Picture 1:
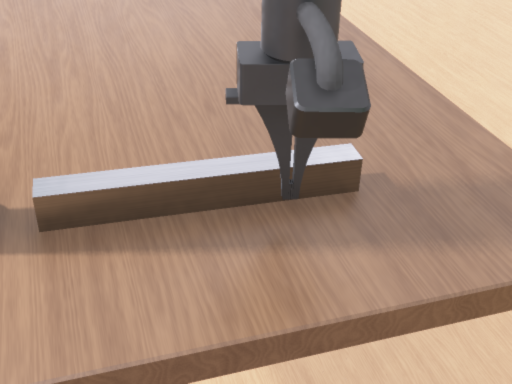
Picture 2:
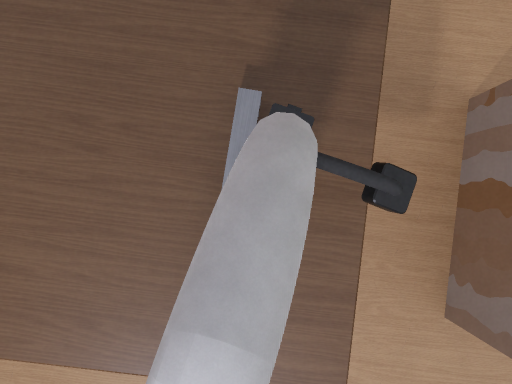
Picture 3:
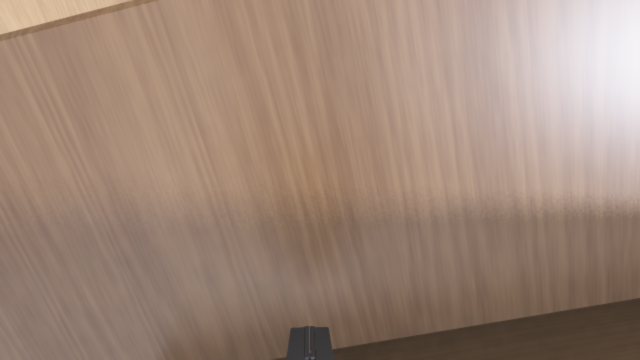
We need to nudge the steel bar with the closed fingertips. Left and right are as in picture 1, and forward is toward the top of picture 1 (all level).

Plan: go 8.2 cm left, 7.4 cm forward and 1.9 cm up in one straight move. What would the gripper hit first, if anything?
The steel bar
